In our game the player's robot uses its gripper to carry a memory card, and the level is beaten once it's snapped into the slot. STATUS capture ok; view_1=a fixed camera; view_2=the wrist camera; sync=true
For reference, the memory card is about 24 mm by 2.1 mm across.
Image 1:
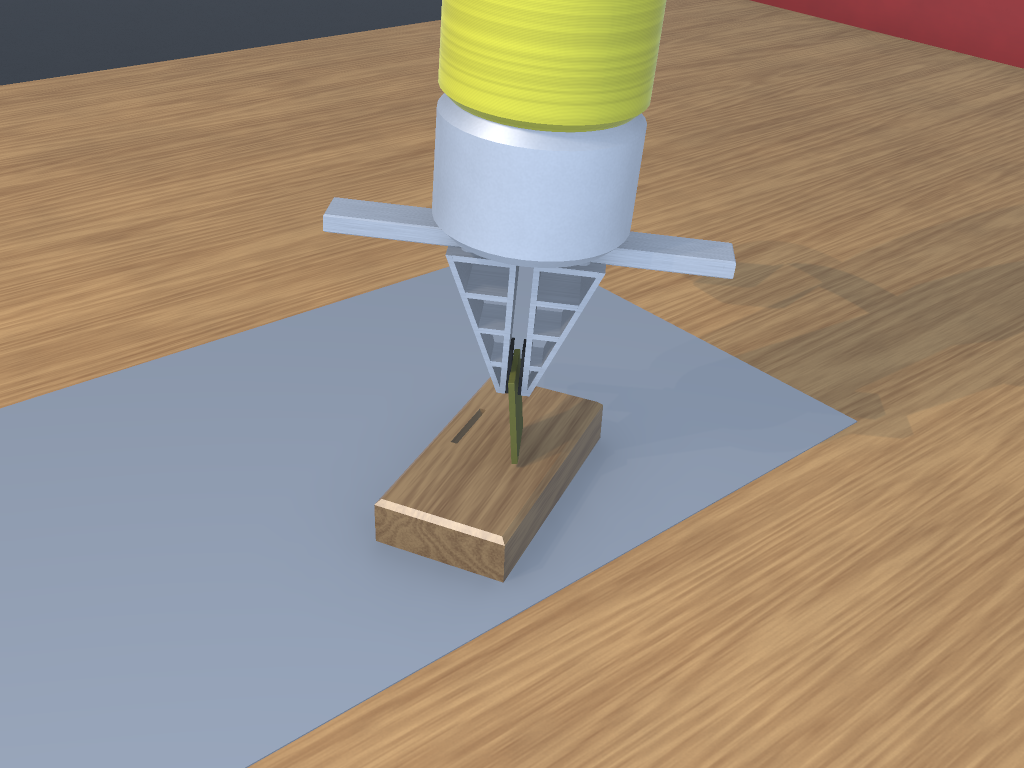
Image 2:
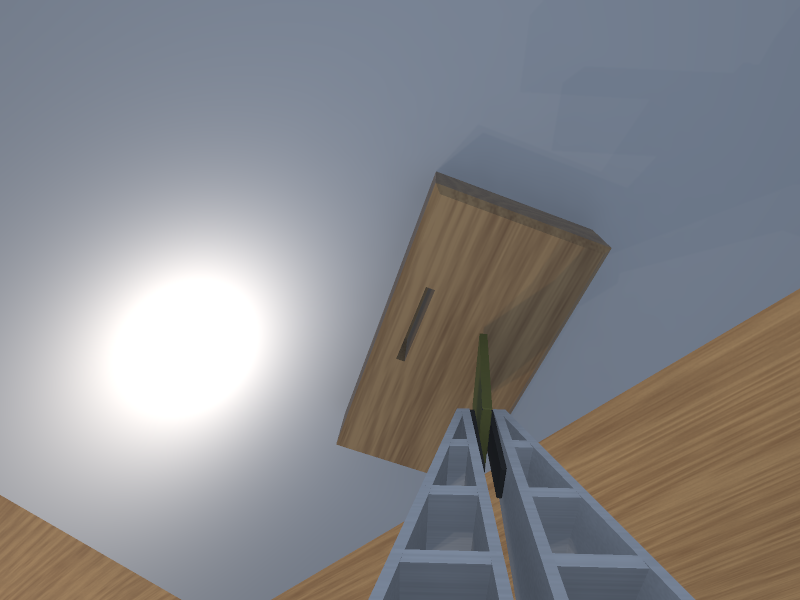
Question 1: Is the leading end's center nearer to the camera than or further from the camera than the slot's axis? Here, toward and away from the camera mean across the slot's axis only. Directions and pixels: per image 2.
Further
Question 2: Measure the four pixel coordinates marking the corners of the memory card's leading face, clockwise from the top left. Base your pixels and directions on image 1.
(517, 426), (523, 427), (517, 464), (511, 464)
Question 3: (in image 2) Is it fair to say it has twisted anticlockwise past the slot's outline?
Yes
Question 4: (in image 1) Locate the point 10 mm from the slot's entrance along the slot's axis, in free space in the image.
(469, 402)
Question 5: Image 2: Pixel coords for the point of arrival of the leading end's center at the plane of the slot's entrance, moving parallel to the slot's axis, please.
(479, 366)
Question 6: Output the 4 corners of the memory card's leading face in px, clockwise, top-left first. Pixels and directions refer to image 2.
(479, 333), (487, 333), (479, 404), (472, 404)
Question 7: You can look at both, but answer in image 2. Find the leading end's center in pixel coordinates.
(479, 370)
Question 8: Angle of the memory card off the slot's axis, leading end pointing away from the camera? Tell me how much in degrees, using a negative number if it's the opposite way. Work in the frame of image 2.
2
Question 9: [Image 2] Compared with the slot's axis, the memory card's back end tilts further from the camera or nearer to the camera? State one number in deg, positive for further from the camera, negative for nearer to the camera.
-2
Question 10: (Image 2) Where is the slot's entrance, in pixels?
(414, 325)
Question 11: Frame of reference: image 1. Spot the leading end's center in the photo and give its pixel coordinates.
(517, 445)
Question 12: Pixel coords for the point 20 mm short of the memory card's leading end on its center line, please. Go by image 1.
(515, 396)
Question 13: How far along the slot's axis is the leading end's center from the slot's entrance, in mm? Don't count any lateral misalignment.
1.8 mm
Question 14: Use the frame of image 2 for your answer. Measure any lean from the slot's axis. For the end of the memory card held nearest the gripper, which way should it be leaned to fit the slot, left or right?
right
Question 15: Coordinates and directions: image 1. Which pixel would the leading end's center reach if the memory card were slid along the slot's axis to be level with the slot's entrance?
(517, 449)
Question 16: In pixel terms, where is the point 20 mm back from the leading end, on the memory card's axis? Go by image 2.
(481, 416)
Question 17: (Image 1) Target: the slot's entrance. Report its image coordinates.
(468, 425)
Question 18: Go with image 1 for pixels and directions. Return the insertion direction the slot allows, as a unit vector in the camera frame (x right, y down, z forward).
[-0.03, 0.85, 0.52]
